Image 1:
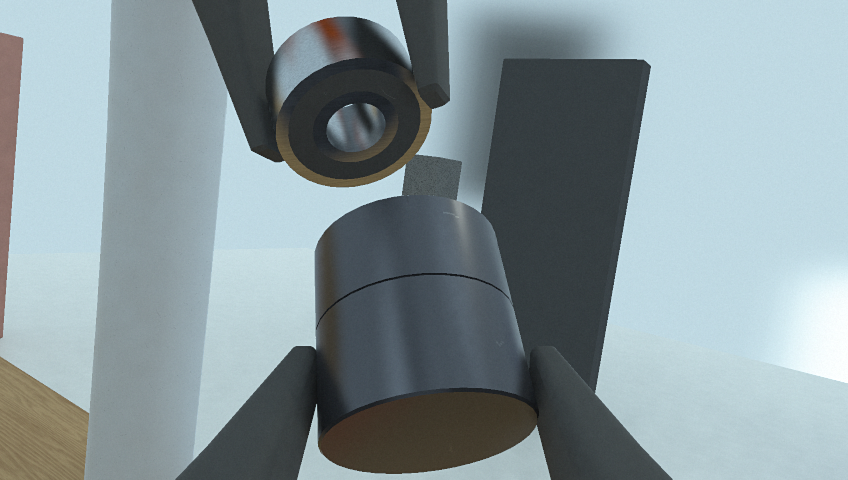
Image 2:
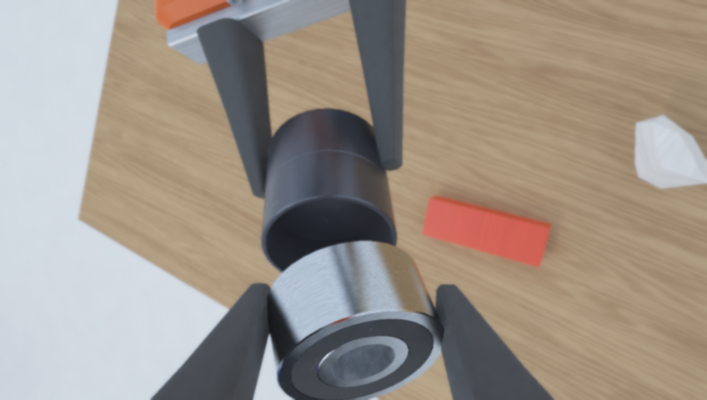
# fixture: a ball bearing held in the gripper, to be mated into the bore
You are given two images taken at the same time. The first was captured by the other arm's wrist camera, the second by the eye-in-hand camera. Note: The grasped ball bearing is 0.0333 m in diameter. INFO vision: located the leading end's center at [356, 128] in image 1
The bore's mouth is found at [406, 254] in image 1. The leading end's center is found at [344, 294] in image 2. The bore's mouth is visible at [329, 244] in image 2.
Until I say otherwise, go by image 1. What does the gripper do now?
Swing the ball bearing's back end 10.0 degrees right and 3.1 degrees closer to the camera, pivoting on its leading end. Shift the ball bearing 7.4 mm right and 11.4 mm farther from the camera. Then guide it straight in.
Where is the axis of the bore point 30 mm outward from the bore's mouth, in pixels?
[392, 149]
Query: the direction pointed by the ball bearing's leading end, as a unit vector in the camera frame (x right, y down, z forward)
[0.29, 0.72, -0.62]
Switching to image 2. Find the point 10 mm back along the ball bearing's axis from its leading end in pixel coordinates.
[355, 335]
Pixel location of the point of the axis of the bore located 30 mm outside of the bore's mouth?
[333, 346]
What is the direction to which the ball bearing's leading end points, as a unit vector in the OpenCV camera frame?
[-0.24, -0.67, 0.70]
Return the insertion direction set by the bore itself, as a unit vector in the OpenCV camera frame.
[-0.06, -0.70, 0.71]
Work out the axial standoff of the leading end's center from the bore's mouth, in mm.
25.6
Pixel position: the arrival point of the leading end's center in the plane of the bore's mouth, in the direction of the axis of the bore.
[339, 209]
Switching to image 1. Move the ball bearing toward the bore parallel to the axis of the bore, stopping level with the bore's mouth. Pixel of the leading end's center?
[364, 222]
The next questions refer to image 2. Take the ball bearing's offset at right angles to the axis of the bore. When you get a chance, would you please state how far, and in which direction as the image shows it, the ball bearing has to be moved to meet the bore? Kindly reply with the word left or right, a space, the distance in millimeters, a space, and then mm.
left 2.9 mm
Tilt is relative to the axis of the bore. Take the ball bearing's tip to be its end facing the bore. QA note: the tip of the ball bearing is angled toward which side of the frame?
Left
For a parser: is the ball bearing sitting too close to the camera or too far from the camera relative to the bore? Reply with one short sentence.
It is too close to the camera.
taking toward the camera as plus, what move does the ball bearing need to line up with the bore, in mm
-13.3 mm
